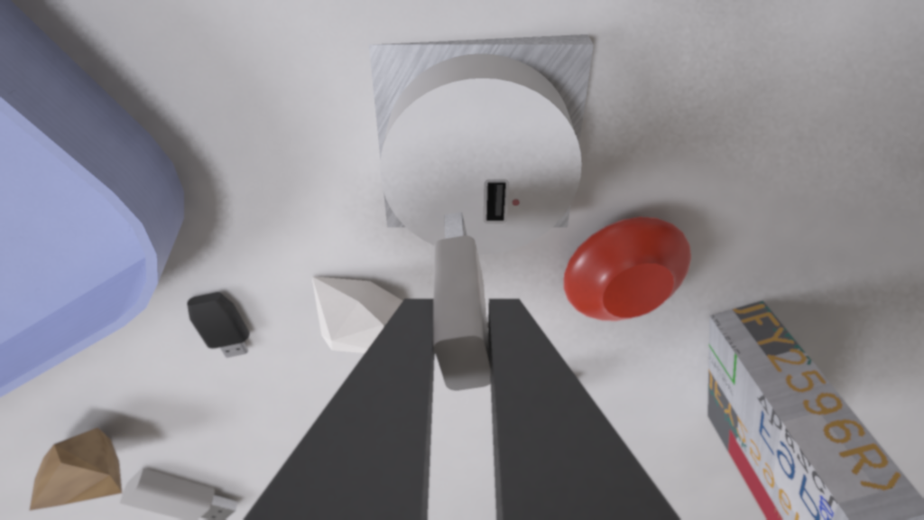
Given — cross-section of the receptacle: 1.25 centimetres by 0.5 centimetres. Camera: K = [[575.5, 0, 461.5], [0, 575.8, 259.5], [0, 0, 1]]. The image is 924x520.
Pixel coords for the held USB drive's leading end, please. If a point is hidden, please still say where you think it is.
(457, 231)

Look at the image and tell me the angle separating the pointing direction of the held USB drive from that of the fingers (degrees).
2

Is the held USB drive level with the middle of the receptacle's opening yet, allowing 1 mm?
no

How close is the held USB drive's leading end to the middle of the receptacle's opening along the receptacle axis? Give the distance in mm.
10.9 mm

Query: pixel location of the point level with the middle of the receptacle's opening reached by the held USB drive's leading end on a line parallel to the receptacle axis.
(457, 207)

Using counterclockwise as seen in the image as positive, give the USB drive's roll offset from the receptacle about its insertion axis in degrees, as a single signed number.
10

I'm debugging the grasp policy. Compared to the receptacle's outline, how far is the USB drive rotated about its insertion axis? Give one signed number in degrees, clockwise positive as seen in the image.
-10°

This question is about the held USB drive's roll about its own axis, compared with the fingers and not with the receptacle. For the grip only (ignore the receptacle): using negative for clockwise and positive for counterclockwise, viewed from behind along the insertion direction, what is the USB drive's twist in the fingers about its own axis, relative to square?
10°

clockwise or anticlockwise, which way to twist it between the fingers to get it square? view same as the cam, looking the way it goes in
clockwise

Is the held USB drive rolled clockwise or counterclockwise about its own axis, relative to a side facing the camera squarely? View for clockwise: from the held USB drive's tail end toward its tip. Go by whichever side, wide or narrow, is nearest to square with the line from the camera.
counterclockwise

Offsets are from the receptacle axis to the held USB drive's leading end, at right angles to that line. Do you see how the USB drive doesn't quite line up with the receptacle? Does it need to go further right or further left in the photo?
It needs to go further right.

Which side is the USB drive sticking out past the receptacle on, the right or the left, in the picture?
left

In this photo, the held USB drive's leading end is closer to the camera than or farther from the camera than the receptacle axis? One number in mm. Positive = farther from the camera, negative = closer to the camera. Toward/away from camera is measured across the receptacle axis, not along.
1.3

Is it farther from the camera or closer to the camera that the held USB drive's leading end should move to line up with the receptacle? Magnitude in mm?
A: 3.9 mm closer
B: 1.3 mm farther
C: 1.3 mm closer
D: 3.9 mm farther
C

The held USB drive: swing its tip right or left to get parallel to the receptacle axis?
right

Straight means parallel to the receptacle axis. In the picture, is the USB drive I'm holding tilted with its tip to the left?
Yes
